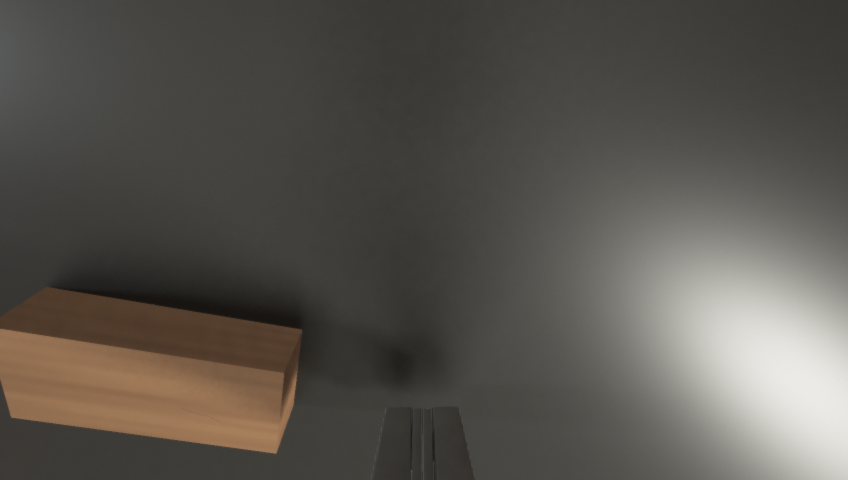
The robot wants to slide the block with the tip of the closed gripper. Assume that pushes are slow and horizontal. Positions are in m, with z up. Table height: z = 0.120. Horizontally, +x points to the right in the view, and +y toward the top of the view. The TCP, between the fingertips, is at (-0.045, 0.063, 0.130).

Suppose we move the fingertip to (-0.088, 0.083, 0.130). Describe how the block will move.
It slides, and turns counterclockwise by about 15° (seen from above).

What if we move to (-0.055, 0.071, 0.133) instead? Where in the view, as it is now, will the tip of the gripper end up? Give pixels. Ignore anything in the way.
(381, 411)
